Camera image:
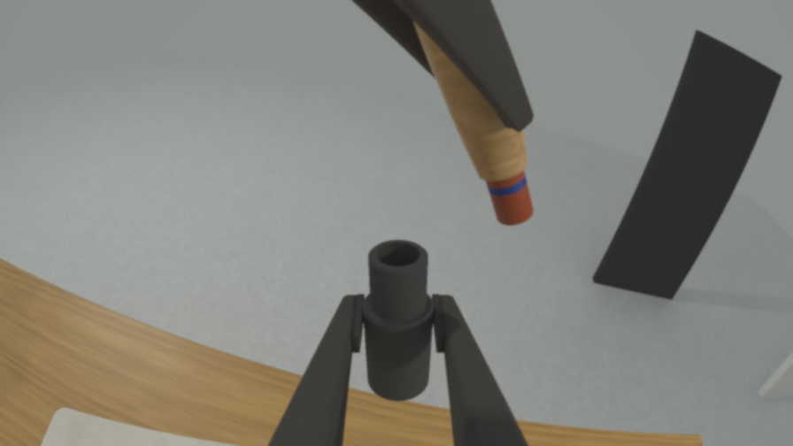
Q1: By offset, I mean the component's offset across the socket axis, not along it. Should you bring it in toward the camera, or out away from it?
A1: In toward the camera

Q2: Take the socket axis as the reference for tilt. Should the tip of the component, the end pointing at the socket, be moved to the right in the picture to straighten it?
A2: No

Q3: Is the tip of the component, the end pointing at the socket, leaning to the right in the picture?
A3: Yes

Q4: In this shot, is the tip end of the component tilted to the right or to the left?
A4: It's tilted to the right.

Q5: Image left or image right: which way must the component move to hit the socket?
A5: Image left

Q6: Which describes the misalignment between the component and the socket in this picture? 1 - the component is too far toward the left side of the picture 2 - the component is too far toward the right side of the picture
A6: 2

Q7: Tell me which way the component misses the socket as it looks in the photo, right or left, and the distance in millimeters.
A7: Right, 21 millimeters
